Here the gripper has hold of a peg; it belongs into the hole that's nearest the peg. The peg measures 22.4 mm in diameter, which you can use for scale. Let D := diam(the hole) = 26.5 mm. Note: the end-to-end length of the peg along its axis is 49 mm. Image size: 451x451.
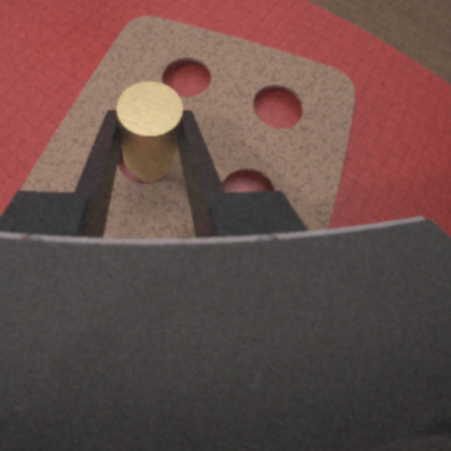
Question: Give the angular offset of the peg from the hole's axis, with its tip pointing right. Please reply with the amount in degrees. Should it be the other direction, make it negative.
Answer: -7
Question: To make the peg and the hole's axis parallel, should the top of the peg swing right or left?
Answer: left
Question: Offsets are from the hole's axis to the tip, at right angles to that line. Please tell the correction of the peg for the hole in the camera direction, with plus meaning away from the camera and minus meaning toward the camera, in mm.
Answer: +6.0 mm
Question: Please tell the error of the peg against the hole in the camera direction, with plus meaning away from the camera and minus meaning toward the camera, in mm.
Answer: -6.0 mm
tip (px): (149, 167)
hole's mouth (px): (145, 157)
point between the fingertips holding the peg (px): (149, 127)
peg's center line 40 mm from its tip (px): (149, 121)
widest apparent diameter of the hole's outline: 56 px
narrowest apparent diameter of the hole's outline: 50 px
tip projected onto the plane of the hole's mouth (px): (149, 168)
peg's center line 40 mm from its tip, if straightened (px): (135, 124)
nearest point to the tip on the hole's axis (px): (145, 156)
